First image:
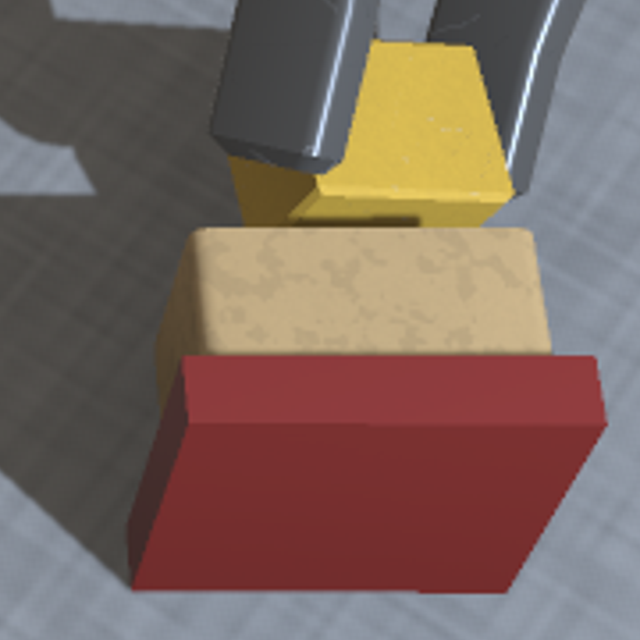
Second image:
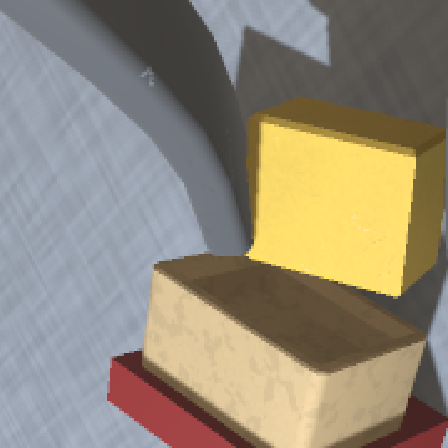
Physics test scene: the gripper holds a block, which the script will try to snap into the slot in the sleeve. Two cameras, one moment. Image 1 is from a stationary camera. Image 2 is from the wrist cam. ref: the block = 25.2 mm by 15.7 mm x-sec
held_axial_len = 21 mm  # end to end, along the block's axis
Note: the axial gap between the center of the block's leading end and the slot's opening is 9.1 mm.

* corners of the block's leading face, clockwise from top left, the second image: [251, 259], [293, 233], [429, 267], [396, 297]
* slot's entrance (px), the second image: [293, 299]

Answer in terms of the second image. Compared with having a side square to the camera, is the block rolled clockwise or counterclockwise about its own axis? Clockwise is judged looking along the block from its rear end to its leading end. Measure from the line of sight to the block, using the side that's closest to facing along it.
clockwise
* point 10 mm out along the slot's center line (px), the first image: [326, 215]
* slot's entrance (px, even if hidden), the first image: [336, 291]

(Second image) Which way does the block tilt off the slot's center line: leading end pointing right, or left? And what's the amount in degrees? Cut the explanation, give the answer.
8° right

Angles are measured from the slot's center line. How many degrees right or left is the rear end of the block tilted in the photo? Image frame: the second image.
8° left.

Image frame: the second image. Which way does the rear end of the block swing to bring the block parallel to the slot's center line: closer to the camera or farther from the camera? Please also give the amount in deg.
1° closer
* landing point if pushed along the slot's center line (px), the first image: [392, 298]
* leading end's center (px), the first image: [383, 229]
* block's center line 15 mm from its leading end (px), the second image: [350, 164]
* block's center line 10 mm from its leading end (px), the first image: [363, 154]

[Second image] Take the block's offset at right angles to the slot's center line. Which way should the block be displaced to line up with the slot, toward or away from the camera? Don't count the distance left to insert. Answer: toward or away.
away

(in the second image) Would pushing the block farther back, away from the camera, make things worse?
No
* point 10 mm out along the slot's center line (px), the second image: [305, 241]

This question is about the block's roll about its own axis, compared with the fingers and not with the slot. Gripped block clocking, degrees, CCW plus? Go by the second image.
-20°

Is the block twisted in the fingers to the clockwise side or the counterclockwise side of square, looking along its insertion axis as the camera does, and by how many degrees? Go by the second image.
the clockwise side, 20 degrees
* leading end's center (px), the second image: [342, 263]

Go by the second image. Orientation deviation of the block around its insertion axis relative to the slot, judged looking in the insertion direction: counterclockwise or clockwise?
counterclockwise

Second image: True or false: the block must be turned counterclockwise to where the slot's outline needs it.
False
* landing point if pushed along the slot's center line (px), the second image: [329, 316]
